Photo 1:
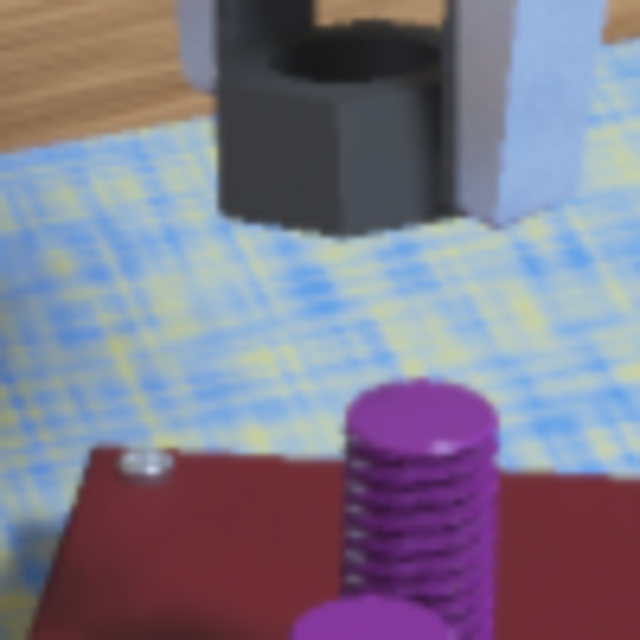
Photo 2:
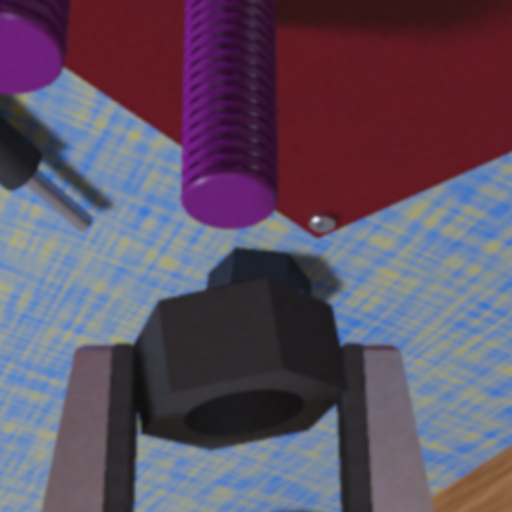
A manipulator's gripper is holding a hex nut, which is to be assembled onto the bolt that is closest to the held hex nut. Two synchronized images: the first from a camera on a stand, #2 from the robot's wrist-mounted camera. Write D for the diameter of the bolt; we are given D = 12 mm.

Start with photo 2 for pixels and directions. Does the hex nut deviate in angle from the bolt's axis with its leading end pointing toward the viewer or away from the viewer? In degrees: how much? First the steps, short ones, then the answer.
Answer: Leading end at (230, 324)
10 mm back along its center line: (244, 411)
If it were straight, that would be at (229, 410)
The difference has a component of 1.9 px away from the viewer
At about 3.88 px/mm, that's 1.9 / 3.88 = 0.5 mm
Its back end leans asin(0.5 / 10) = 3° that way, so its leading end points toward the viewer
=> 3° toward
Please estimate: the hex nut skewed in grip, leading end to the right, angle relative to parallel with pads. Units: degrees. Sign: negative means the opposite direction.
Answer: -9
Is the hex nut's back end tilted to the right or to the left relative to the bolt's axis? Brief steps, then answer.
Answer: Leading end at (230, 324)
10 mm back along its center line: (244, 411)
If it were straight, that would be at (229, 410)
The difference has a component of 14.4 px to the right
At about 9.69 px/mm, that's 14.4 / 9.69 = 1.5 mm
Its back end leans asin(1.5 / 10) = 9° that way, so its leading end points to the left
=> Right
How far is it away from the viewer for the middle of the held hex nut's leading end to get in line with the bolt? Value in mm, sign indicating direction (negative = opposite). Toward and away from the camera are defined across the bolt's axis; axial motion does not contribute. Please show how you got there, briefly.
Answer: Photo 2: leading end at (230, 324), bolt at (229, 204)
Photo 1: leading end at (360, 194), bolt at (421, 412)
Let g be the gap along the axis, d the offset away from photo 2's camera, and s the offset to the right in photo 2
s ≈ 0.1 mm
In photo 2 it looks 12.6 mm out along the axis: 0.83 g + 0.56 d = 12.6
In photo 1 it looks -4.8 mm across the axis (right is positive): 0.73 d - 0.68 s = -4.8
Solving: g = 19.6 mm, d = -6.5 mm
=> 6.5
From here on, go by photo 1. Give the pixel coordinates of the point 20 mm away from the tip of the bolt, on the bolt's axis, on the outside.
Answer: (427, 166)
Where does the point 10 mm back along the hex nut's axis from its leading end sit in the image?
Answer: (354, 61)
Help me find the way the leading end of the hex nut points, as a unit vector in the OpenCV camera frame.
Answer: [0.04, 0.99, 0.14]
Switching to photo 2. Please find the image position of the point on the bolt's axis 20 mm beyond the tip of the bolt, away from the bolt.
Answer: (229, 354)
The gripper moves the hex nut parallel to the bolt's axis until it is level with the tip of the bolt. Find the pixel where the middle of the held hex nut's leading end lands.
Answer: (230, 171)
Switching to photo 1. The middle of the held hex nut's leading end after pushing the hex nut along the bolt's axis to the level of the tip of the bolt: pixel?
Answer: (355, 439)
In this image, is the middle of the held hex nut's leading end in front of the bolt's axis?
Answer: Yes
